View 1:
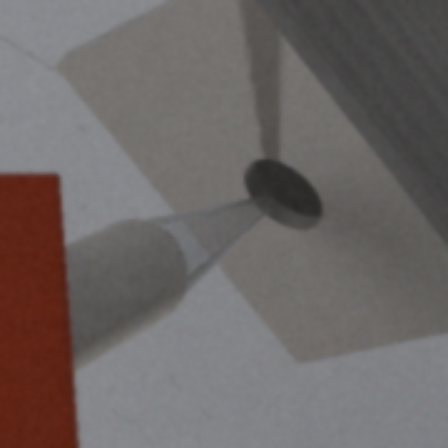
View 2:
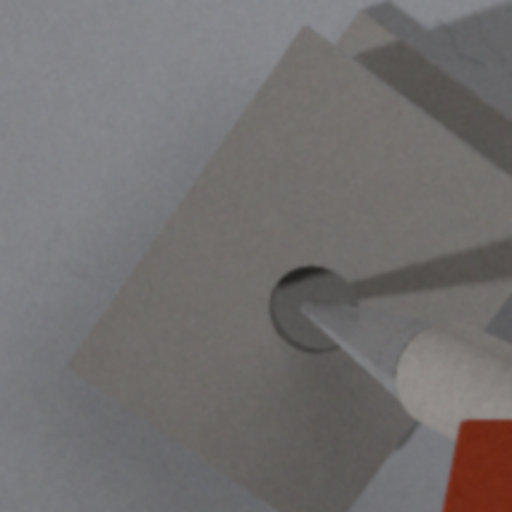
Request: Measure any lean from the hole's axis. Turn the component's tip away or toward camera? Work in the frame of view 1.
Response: toward

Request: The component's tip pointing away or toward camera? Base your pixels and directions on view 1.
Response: away

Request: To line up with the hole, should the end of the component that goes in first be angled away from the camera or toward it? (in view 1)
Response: toward

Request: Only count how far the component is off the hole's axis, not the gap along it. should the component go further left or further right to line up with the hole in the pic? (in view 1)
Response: further right
